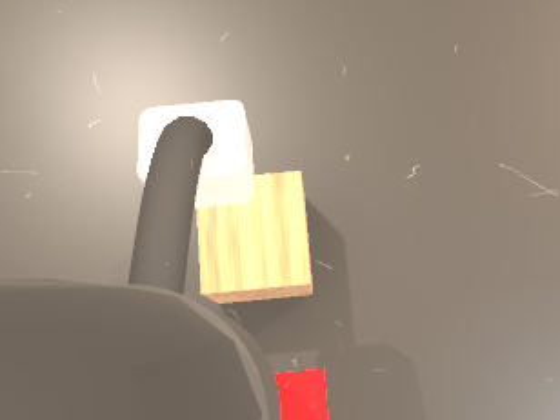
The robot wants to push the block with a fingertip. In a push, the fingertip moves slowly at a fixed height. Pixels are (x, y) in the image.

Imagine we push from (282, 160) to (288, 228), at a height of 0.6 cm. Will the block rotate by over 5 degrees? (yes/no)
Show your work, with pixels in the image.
In the image, it goes mostly down.
The center of mass is at (257, 240). Projected to the push's height, it's at (261, 247).
The push's line passes right of the center of mass.
Pushing down, right of the center of mass, turns it clockwise.
Answer: yes
